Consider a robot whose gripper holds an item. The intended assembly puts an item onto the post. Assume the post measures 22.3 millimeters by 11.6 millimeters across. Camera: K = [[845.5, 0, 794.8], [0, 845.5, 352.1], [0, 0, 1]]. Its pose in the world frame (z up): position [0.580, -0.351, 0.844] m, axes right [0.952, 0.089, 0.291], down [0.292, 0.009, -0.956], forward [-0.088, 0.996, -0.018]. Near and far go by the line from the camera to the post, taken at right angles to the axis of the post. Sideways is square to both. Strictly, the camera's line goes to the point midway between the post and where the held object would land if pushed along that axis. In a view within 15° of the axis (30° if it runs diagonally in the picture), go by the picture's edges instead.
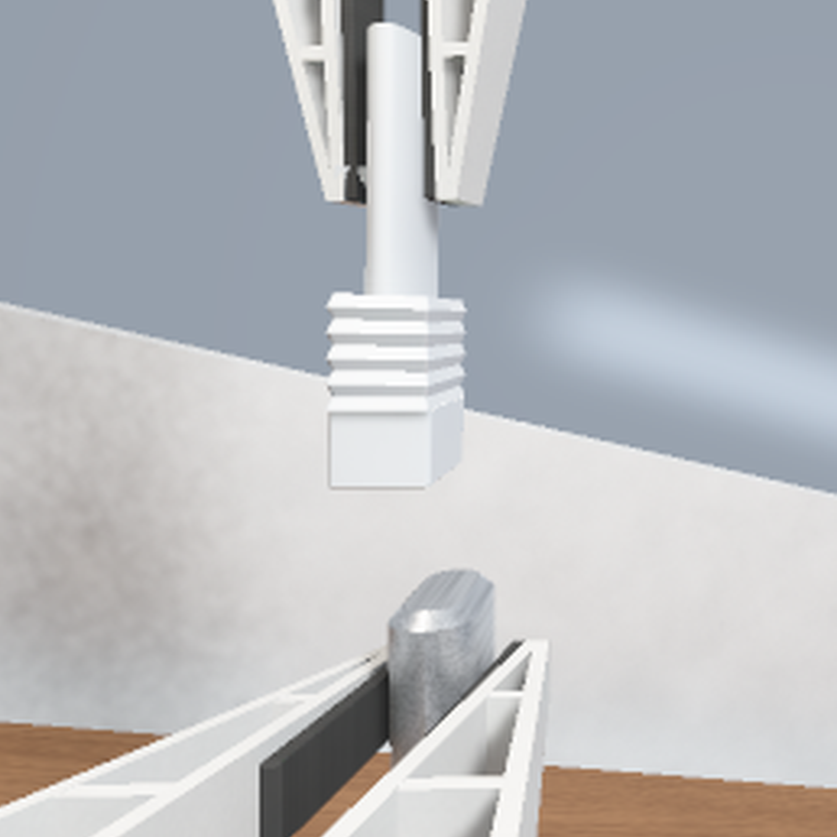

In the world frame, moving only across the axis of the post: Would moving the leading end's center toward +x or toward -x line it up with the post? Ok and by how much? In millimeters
21.2 mm +x
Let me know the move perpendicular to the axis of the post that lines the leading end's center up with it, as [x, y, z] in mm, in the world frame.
[21.2, -26.7, 4.7]
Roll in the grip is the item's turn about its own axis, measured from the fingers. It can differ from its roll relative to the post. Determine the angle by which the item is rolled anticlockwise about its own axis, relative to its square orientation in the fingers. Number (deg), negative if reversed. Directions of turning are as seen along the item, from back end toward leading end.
+16
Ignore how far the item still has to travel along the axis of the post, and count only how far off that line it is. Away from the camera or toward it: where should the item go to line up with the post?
Toward it
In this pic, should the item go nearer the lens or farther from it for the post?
Nearer
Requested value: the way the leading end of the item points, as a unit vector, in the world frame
[0.26, 0.04, -0.96]
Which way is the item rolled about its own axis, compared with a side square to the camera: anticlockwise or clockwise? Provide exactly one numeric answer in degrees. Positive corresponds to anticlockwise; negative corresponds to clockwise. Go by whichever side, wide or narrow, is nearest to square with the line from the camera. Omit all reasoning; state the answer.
-15
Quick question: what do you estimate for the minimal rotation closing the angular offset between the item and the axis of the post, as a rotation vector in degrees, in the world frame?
[1, -1, 0]
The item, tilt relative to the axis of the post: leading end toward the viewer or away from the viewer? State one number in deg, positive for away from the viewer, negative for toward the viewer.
0
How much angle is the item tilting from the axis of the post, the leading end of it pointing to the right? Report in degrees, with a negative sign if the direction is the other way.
-2
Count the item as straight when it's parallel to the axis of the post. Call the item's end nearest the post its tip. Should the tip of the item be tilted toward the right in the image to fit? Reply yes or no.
yes
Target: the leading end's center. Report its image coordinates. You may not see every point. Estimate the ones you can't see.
(401, 473)
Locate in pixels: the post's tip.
(444, 588)
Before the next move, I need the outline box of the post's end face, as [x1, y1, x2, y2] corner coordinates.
[406, 569, 478, 611]
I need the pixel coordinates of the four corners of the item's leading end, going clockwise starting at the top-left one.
(325, 488), (376, 461), (463, 461), (430, 487)
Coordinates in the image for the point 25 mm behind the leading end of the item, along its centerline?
(403, 331)
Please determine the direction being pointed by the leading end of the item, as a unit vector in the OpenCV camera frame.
[-0.03, 1.00, 0.03]
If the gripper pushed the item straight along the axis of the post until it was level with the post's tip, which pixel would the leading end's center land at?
(402, 535)
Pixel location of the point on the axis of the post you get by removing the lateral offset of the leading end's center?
(442, 512)
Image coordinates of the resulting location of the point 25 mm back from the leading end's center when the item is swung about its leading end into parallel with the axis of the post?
(398, 331)
